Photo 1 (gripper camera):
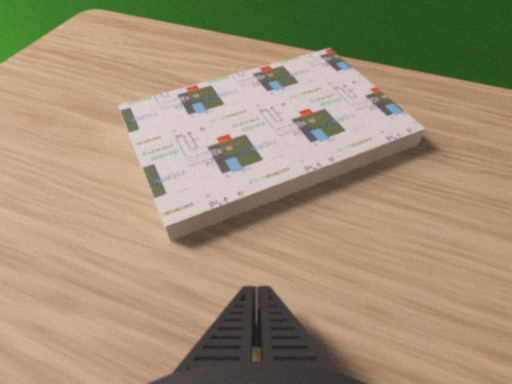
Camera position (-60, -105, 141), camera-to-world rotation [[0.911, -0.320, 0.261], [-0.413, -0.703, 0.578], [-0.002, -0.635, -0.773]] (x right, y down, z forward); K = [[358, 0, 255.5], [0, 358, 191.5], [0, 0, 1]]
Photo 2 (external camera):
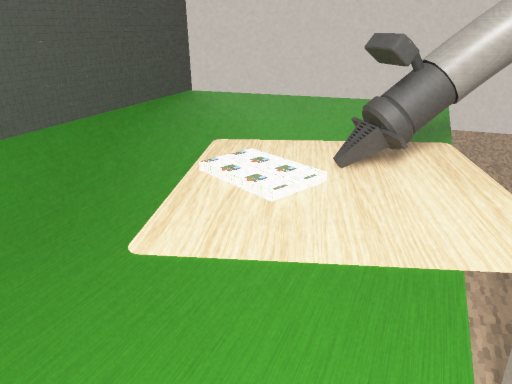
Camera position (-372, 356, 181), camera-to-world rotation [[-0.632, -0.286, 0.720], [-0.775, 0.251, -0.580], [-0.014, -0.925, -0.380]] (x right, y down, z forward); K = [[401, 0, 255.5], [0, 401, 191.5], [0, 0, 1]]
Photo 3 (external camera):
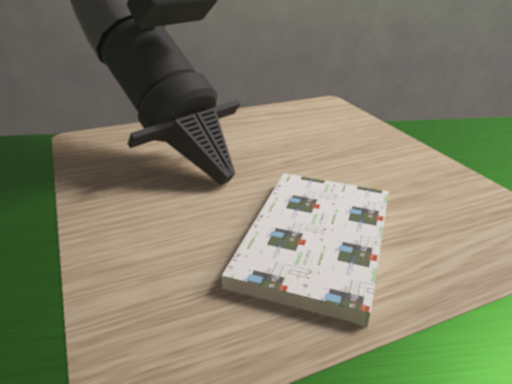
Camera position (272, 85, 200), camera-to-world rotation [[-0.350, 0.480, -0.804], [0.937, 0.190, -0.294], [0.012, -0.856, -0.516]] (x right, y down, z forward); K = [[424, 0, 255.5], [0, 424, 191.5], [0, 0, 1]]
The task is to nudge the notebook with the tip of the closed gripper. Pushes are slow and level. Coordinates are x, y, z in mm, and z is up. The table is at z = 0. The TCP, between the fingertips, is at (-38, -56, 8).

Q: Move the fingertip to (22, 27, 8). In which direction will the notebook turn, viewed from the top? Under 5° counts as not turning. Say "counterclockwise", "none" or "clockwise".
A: counterclockwise
